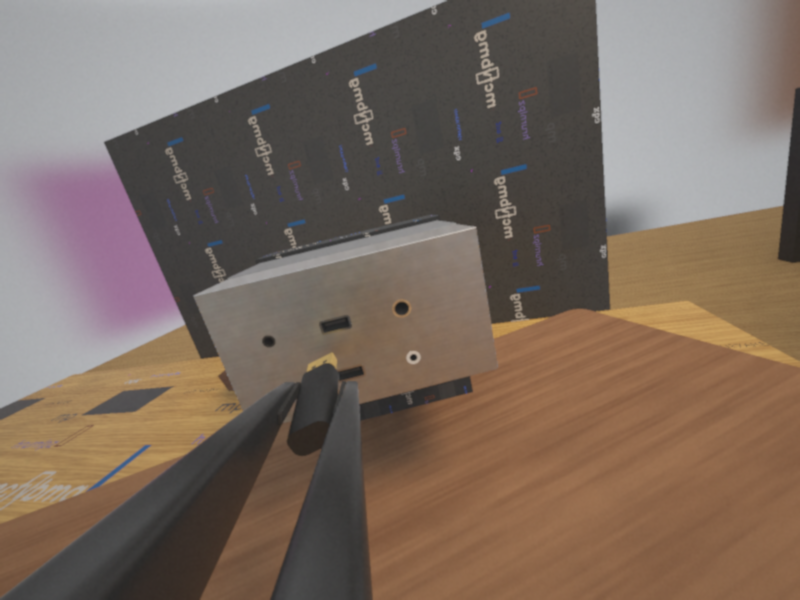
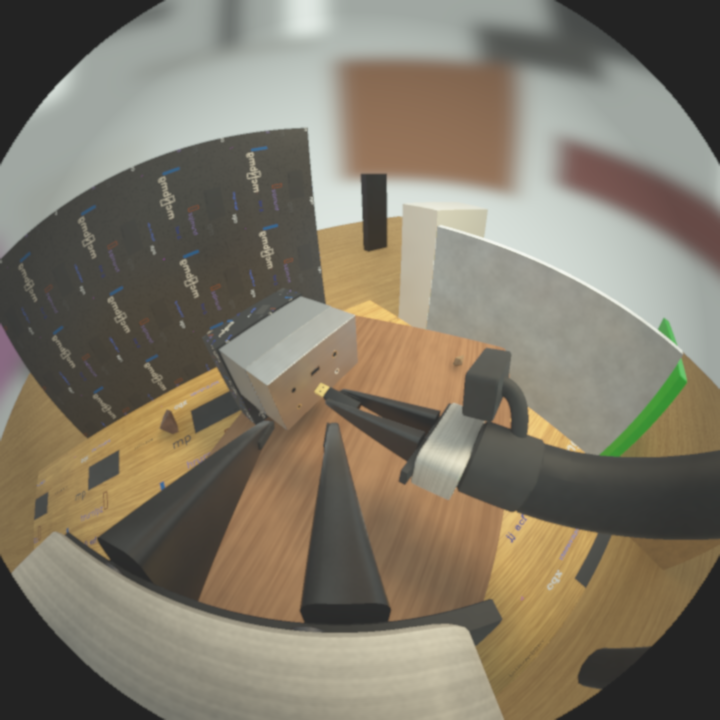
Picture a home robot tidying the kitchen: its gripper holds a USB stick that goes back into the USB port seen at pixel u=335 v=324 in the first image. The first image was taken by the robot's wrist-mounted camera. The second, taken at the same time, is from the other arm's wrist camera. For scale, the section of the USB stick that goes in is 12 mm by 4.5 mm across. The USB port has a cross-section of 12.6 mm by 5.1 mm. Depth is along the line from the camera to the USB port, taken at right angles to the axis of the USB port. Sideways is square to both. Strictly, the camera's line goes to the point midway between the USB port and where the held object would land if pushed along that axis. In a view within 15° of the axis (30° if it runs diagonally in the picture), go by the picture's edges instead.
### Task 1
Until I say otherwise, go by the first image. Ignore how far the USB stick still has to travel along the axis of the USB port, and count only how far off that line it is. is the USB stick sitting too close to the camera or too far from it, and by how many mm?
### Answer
too far from the camera, 15.2 mm
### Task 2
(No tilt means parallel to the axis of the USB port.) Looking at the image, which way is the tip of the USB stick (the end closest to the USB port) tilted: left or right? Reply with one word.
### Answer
left
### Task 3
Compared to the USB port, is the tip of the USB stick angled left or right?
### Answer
Left.
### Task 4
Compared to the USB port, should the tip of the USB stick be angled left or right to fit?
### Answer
Right.
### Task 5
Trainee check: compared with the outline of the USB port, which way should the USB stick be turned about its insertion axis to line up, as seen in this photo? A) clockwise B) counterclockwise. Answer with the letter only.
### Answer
A
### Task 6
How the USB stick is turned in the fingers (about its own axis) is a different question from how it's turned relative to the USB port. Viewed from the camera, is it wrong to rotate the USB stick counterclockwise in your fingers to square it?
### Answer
Yes
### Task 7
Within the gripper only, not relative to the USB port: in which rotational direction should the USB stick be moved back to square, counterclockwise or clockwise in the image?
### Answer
Clockwise
